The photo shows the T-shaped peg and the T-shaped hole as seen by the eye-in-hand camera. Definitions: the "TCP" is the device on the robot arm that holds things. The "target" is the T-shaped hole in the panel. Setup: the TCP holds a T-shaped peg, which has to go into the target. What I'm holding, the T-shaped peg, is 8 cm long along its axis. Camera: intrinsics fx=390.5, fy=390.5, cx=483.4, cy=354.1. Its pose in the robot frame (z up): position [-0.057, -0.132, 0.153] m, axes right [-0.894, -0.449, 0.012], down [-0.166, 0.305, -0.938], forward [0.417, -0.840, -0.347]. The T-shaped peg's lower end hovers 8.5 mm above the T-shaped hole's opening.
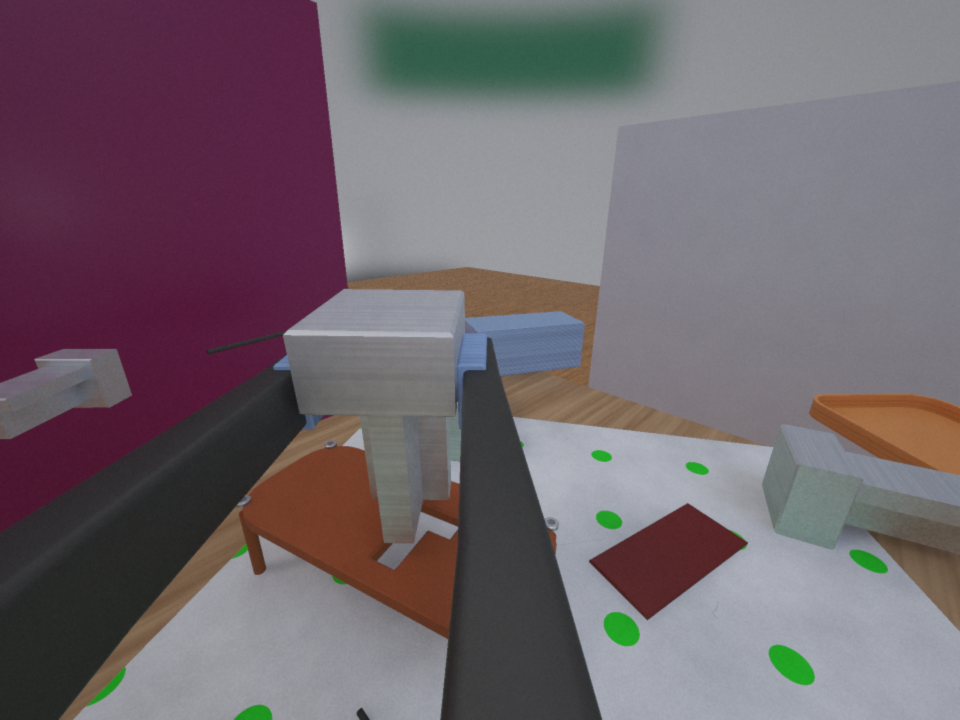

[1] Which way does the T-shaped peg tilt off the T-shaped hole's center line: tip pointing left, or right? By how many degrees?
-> Right, 1.1°
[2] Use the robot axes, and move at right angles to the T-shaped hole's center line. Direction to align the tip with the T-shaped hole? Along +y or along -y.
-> +y
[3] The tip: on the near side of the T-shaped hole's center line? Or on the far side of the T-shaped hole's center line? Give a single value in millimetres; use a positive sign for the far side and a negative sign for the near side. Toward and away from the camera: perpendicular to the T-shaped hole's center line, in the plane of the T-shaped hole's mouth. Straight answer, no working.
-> 1.4
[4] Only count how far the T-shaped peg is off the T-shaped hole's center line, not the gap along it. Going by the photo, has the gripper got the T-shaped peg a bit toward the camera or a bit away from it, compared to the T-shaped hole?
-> A bit away from the camera, 1.4 mm.
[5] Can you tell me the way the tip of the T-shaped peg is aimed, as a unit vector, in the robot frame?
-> [0.02, -0.06, -1.00]
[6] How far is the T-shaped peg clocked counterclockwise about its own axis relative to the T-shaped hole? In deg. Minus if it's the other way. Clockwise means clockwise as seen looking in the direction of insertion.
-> 25.7
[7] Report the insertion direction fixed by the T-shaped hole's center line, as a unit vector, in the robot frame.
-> [0.00, 0.00, -1.00]
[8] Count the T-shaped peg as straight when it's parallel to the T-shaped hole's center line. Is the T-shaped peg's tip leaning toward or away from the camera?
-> It's leaning away from the camera.
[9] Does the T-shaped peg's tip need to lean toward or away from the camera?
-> It needs to lean toward the camera.
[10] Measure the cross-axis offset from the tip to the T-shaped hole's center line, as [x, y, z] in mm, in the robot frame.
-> [-0.9, 1.2, 0.0]
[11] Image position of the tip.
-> (407, 511)
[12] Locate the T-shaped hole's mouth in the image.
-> (408, 532)
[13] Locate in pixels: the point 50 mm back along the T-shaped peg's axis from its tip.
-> (396, 395)
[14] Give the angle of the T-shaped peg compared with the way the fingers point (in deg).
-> 88.8°
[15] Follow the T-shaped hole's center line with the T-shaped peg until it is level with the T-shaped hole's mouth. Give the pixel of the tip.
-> (408, 529)
